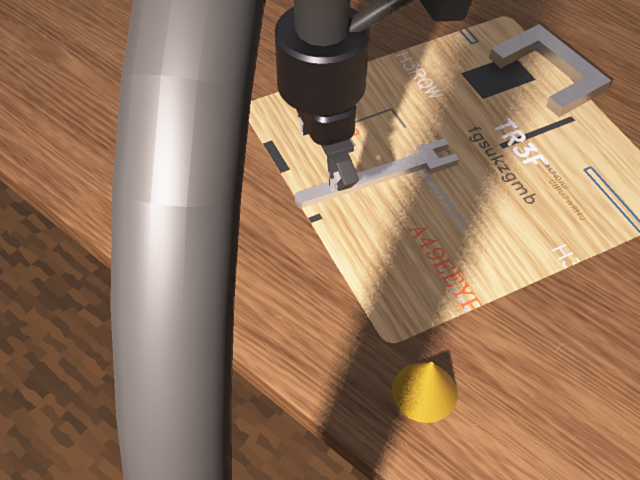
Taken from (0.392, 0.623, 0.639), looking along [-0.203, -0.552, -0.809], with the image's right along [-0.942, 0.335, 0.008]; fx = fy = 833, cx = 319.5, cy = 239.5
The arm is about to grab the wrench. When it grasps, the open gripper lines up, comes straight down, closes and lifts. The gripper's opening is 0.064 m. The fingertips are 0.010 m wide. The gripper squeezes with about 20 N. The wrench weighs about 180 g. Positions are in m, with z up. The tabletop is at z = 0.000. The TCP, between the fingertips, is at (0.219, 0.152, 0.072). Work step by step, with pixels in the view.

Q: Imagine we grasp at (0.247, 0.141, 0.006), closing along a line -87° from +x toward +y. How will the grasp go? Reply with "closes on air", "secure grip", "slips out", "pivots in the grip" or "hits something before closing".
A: Open fingertips: (276, 180) and (300, 228)
Their height above the table: 0.006 m
Way in: clear.
Between the pads: nothing. They close 0.004 m to the side of it.
Answer: closes on air
